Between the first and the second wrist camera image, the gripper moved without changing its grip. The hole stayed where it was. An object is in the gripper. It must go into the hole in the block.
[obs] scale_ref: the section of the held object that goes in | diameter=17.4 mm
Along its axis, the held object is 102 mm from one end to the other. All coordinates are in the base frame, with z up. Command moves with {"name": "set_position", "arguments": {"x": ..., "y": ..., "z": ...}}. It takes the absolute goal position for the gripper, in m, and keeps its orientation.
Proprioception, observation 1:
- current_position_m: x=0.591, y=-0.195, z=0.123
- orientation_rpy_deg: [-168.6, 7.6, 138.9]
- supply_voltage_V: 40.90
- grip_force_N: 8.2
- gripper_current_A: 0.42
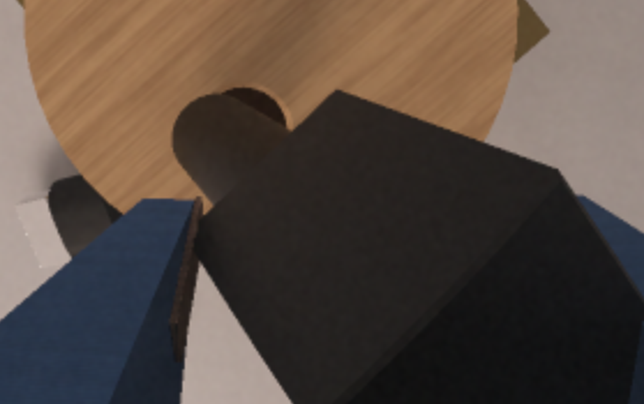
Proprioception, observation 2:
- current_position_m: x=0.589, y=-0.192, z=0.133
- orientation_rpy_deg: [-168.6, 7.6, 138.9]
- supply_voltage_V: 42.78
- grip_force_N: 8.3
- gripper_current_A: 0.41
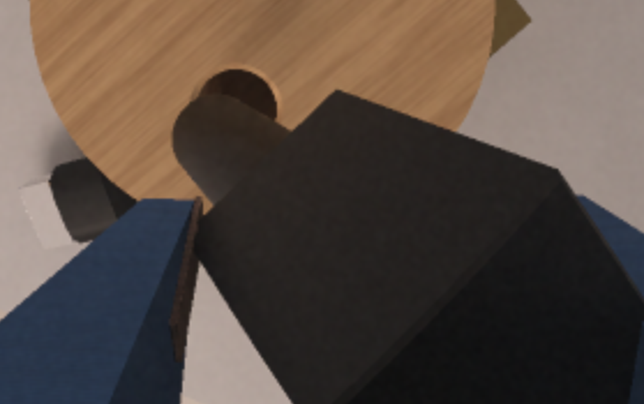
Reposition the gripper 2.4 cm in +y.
{"name": "set_position", "arguments": {"x": 0.589, "y": -0.168, "z": 0.133}}
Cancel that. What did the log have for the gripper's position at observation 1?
x=0.591, y=-0.195, z=0.123
